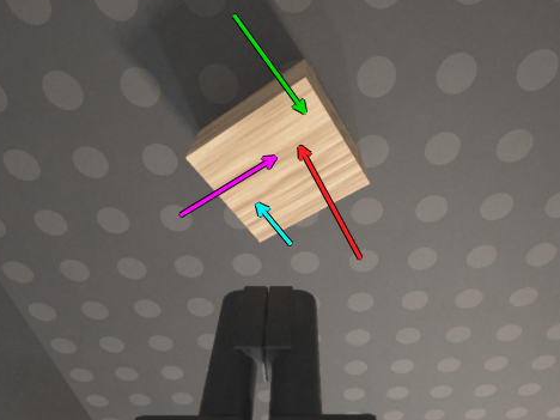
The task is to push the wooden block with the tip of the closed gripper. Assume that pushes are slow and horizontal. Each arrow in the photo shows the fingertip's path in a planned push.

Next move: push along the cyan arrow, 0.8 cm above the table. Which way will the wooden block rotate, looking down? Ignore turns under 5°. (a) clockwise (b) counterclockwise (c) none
a
